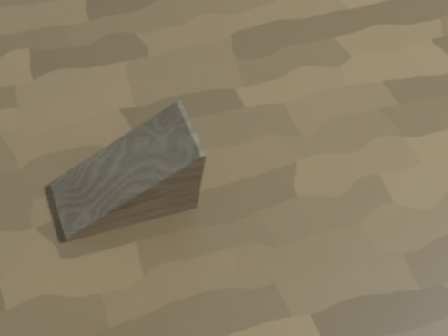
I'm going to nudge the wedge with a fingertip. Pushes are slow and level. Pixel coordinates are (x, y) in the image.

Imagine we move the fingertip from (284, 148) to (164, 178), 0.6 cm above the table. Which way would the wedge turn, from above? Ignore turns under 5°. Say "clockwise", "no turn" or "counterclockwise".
no turn
